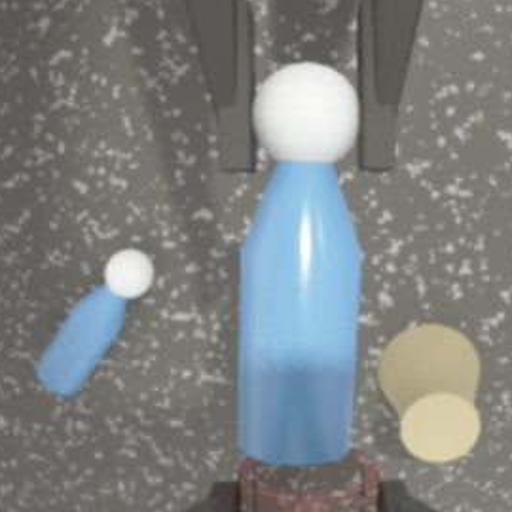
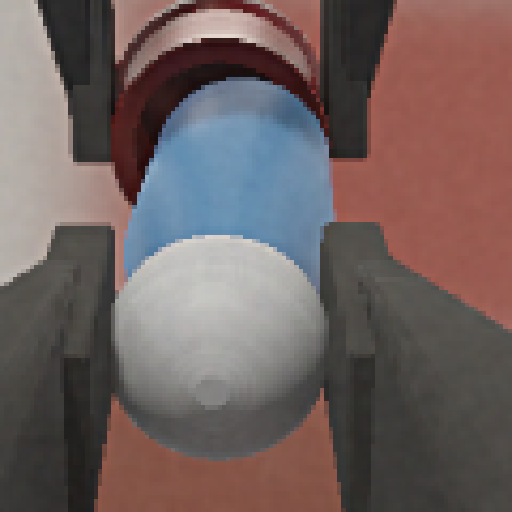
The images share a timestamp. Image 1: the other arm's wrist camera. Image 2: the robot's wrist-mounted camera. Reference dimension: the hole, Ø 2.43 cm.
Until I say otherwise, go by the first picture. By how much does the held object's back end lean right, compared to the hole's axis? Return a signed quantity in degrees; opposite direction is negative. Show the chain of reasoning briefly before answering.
Leading end at (293, 445)
50 mm back along its center line: (302, 211)
If it were straight, that would be at (289, 210)
The difference has a component of 12.8 px right
At about 5.03 px/mm, that's 12.8 / 5.03 = 2.5 mm
Its back end leans asin(2.5 / 50) = 3° that way, so its leading end points left
=> 3
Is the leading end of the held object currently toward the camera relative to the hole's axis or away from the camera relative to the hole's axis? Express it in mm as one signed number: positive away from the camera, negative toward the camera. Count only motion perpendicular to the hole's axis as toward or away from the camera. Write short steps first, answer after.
The first picture: leading end at (293, 445), hole at (308, 467)
The second picture: leading end at (242, 162), hole at (219, 146)
Let g be the gap along the axis, d the offset away from the first picture's camera, and s the offset to the right in the first picture
s ≈ -3.1 mm
In the first picture it looks 4.7 mm out along the axis: 0.92 g + 0.39 d = 4.7
In the second picture it looks 2.3 mm out along the axis: 0.25 g + 0.97 d + 0.02 s = 2.3
Solving: g = 4.6 mm, d = 1.3 mm
=> 1.3
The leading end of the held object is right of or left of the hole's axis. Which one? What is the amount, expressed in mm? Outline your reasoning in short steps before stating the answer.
Leading end at (293, 445), hole at (308, 467)
Gap along the axis ≈ 4.6 mm
Pushed straight in, it lands at (294, 465)
Its miss has a component of 14.3 px left
Scale that way ≈ 4.57 px/mm
Offset = 14.3 / 4.57 = 3.1 mm
=> Left, 3.1 mm
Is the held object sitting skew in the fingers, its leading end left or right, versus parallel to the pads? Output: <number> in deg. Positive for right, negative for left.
-3
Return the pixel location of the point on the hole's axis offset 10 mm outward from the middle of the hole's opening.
(308, 423)
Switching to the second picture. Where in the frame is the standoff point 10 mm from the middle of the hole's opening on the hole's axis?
(220, 165)
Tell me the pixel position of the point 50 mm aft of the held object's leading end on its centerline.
(227, 281)
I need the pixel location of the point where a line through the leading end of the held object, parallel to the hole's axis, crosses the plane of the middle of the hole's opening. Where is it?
(242, 154)
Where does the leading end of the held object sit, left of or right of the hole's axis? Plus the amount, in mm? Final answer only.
Right, 3.2 mm
